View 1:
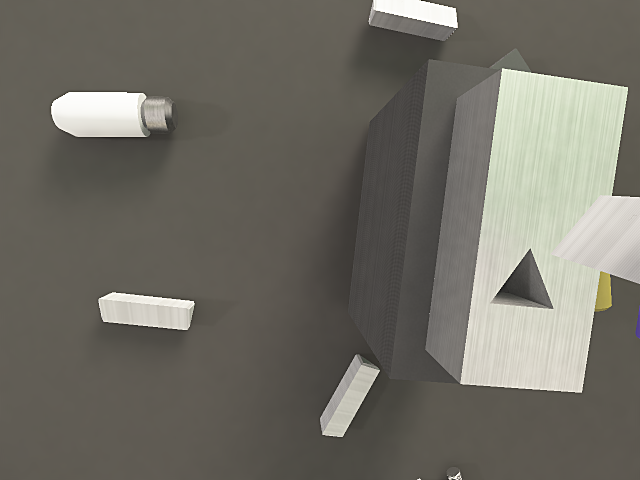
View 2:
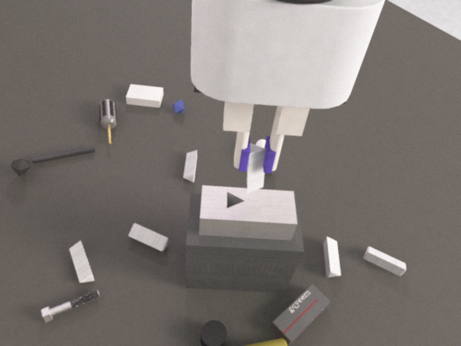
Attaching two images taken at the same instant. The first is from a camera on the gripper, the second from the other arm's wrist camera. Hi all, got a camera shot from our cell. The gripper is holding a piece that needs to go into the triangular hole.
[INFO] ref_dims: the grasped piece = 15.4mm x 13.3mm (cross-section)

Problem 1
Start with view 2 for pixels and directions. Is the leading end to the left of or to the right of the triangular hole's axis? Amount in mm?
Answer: 14 mm right

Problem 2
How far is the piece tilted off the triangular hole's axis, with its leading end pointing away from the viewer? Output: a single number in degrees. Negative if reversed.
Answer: -5

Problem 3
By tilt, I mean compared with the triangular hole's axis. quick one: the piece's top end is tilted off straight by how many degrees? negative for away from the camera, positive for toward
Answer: -5°

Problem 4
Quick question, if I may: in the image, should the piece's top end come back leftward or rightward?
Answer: It should come back 6° rightward.

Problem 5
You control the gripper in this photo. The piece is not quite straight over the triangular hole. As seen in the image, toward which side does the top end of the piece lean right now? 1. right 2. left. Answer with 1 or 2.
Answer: 2
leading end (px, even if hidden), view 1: x=588, y=236
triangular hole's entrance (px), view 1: x=524, y=286
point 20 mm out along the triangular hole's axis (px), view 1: x=581, y=304
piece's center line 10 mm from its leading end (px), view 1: x=621, y=244
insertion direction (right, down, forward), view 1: [-0.09, -0.07, 0.99]
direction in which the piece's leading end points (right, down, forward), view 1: [0.03, -0.15, 0.99]
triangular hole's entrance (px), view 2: x=232, y=200
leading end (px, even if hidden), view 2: x=252, y=187
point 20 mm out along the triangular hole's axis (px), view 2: x=235, y=185
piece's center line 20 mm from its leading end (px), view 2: x=253, y=170
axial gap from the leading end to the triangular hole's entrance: 19 mm
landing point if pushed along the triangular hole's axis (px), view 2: x=249, y=201
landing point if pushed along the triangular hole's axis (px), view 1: x=532, y=232
